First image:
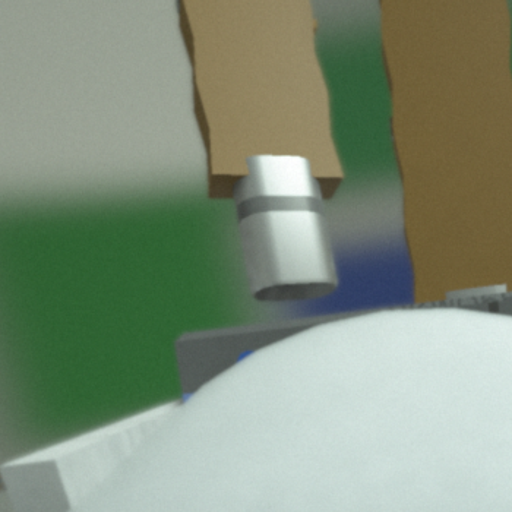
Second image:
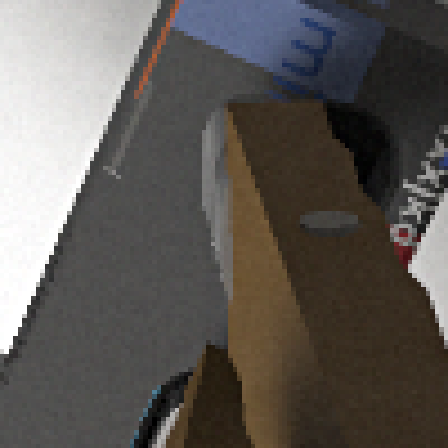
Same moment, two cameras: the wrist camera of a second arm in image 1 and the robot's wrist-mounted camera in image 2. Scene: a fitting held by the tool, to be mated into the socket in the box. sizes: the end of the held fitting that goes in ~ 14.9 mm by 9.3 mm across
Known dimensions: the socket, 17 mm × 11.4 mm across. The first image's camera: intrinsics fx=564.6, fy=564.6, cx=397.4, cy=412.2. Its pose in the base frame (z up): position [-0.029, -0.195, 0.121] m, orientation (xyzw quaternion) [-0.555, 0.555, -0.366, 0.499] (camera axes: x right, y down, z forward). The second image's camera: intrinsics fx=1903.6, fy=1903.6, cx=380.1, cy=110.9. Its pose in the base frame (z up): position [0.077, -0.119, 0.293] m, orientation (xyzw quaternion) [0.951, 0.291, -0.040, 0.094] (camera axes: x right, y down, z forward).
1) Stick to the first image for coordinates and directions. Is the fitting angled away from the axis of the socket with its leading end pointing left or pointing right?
Right

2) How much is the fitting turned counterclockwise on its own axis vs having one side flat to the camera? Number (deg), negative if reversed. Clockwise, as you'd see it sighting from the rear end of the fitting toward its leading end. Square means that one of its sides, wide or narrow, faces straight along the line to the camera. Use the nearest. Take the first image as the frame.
16

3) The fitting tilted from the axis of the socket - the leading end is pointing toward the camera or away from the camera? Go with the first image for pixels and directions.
Toward

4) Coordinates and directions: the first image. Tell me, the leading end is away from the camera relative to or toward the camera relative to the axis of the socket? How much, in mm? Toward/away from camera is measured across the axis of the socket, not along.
Toward, 7.2 mm

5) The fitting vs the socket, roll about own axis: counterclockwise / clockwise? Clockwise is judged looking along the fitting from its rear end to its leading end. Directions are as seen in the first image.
Counterclockwise
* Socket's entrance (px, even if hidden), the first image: [312, 328]
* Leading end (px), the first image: [295, 292]
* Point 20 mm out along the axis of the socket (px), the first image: [297, 218]
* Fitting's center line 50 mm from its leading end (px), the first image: [245, 18]
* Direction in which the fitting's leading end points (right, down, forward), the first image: [0.19, 0.98, -0.07]
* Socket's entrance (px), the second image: [322, 192]
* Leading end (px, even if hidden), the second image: [252, 168]
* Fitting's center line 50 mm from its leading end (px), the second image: [324, 367]
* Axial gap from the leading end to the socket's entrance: 5.8 mm
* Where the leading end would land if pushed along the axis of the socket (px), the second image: [256, 151]
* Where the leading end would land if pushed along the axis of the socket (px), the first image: [300, 326]

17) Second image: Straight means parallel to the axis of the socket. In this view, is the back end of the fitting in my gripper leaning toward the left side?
No
